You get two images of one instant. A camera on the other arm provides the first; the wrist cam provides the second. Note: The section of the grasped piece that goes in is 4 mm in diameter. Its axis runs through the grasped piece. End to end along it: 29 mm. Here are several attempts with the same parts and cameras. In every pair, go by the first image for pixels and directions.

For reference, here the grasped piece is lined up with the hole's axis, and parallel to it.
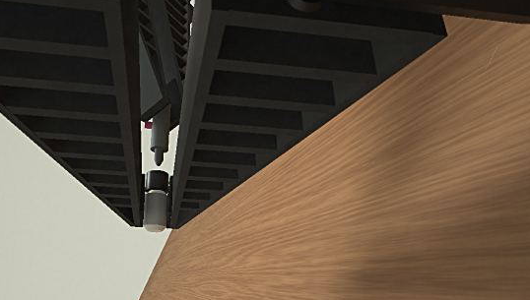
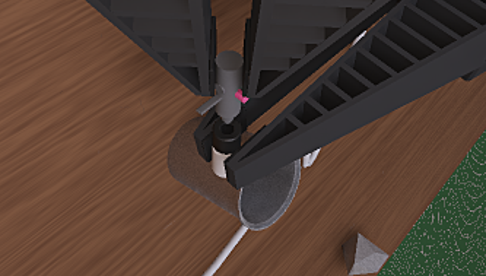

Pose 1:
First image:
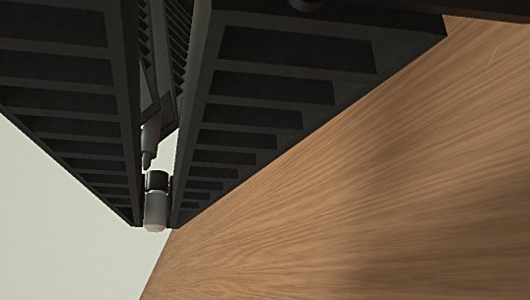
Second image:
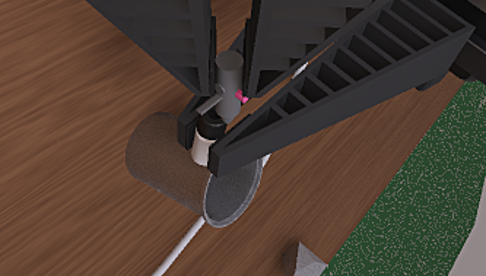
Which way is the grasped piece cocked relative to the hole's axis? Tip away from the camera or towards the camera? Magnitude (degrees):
7° towards
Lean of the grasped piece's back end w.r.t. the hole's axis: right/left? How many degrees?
5° right

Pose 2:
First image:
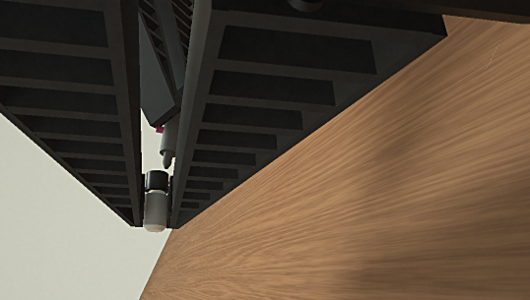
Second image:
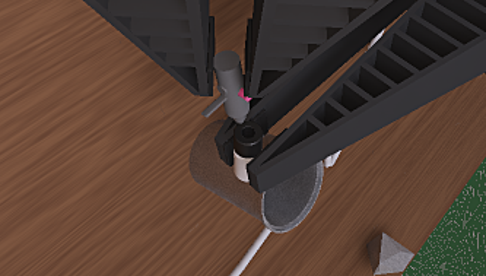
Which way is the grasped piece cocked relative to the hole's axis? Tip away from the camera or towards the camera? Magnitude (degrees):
6° towards
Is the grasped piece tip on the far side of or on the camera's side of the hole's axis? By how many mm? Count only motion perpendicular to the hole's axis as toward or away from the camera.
0.2 mm to the far side
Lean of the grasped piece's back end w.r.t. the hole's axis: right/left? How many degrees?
5° right
